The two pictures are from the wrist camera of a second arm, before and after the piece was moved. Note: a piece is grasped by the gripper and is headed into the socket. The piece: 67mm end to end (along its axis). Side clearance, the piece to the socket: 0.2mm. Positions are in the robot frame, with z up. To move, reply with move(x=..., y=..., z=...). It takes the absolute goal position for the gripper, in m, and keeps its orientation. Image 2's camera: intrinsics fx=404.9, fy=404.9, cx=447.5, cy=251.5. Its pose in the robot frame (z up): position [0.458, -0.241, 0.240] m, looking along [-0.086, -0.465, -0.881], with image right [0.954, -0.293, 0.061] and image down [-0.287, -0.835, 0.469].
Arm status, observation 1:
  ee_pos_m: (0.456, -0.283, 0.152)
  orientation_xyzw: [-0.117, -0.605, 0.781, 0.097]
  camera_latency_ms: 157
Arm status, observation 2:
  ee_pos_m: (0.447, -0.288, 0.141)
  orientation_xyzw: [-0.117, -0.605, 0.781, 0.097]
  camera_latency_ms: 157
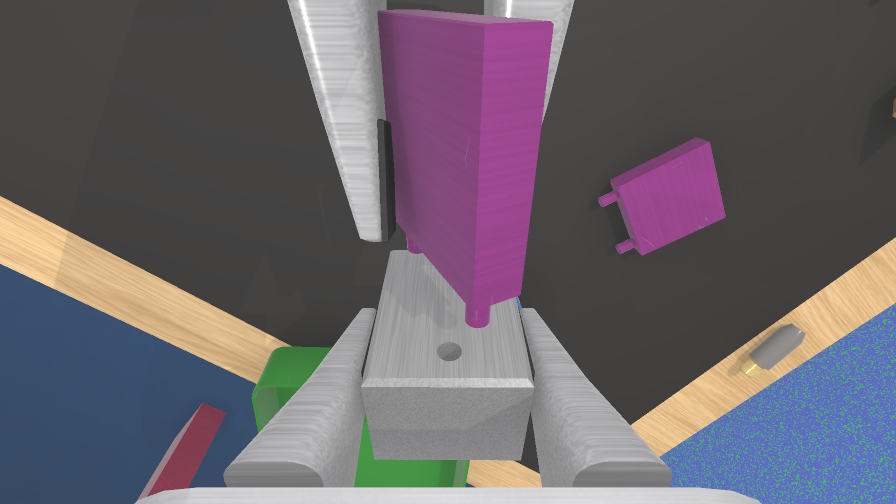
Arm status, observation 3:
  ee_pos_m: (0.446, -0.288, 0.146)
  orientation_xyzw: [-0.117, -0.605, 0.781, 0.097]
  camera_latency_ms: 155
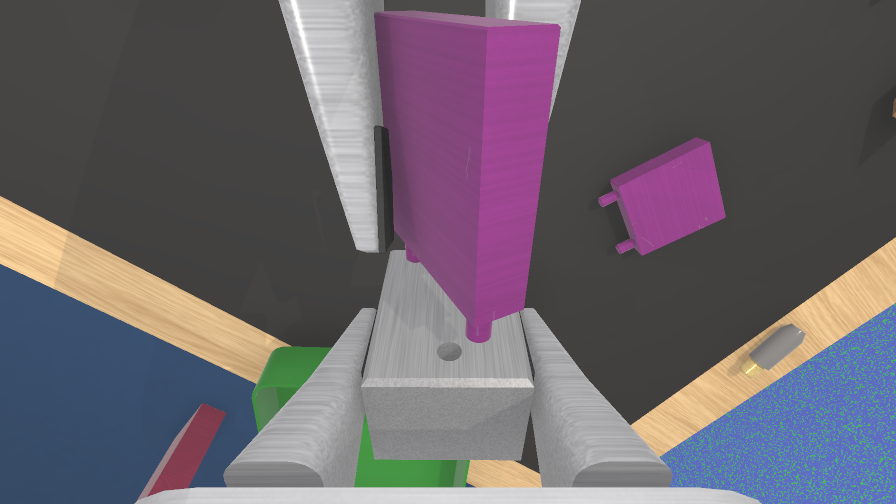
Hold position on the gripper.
move(x=0.446, y=-0.288, z=0.146)
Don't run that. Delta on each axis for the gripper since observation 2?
(-0.001, 0.000, 0.005)
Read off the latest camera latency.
155 ms
